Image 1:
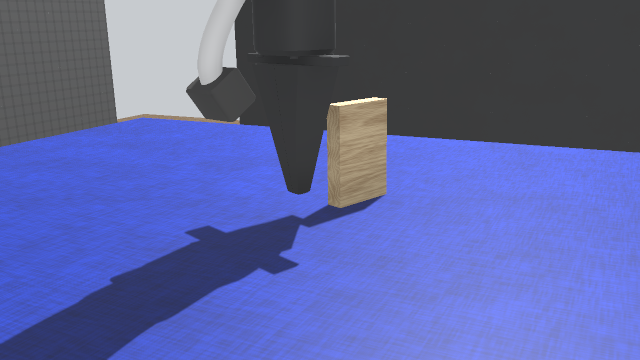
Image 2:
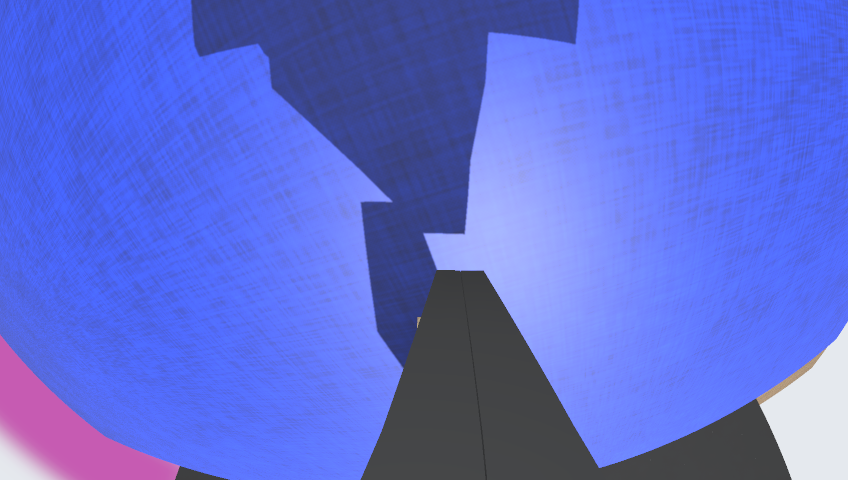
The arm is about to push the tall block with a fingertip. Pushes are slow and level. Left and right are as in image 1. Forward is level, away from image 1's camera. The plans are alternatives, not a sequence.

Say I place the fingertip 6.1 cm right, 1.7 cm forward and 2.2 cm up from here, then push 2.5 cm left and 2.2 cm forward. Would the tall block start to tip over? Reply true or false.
true

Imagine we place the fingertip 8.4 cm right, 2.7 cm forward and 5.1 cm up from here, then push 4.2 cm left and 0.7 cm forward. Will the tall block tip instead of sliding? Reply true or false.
true
